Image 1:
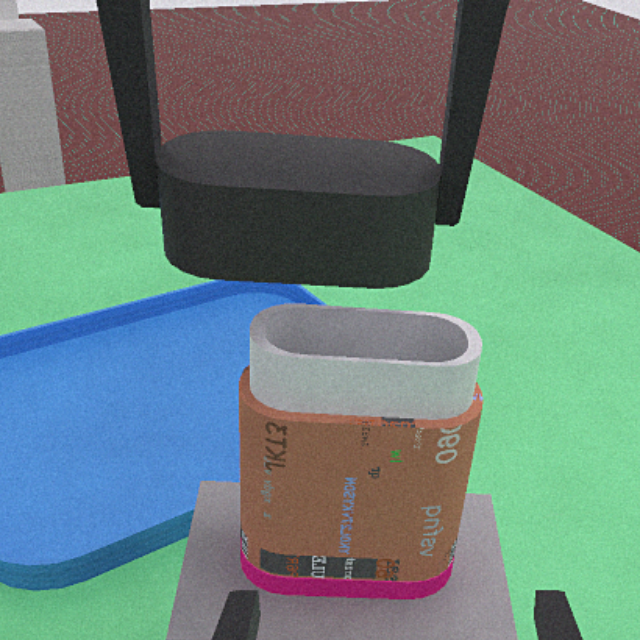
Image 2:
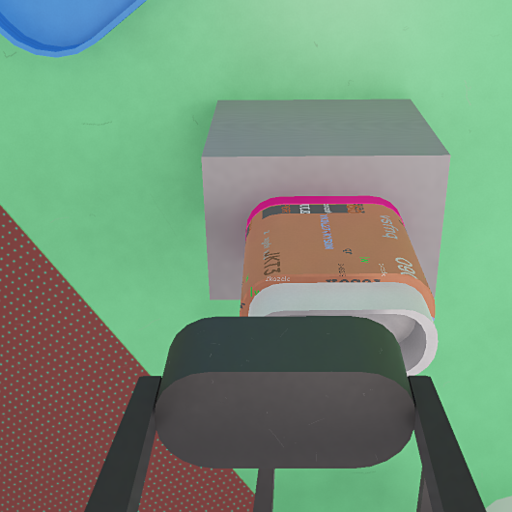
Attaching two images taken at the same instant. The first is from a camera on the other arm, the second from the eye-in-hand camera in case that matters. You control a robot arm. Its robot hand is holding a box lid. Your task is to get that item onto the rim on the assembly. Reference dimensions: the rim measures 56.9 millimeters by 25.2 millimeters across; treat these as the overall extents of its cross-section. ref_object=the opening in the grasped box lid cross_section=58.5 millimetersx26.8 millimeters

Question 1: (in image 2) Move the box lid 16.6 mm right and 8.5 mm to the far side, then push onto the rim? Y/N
Yes. It's already straight, so go ahead.

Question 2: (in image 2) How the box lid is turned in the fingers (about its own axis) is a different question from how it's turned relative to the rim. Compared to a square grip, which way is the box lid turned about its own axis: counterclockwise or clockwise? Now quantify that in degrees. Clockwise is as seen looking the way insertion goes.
0 degrees
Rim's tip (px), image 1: (367, 333)
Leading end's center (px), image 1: (299, 252)
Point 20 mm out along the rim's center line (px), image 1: (373, 259)
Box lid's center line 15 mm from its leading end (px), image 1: (300, 193)
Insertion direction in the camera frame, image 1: [-0.09, 0.80, 0.59]
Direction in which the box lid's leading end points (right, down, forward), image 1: [-0.08, 0.78, 0.62]
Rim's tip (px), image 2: (342, 345)
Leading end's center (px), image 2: (284, 362)
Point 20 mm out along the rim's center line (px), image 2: (349, 389)
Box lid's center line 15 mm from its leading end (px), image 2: (284, 400)
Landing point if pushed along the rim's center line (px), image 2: (283, 327)
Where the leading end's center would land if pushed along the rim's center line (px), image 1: (297, 314)

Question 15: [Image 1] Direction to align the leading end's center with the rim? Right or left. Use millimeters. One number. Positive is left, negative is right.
-17.4

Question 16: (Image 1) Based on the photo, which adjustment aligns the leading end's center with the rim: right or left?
Right

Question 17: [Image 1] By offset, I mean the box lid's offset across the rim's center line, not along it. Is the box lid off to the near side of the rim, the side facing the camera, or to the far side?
far

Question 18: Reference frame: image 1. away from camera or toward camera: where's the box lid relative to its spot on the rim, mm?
away from camera, 6.8 mm

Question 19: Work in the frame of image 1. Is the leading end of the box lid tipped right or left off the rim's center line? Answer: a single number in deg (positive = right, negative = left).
1

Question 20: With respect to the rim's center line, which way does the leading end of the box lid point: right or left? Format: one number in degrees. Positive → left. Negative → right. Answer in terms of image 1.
-1
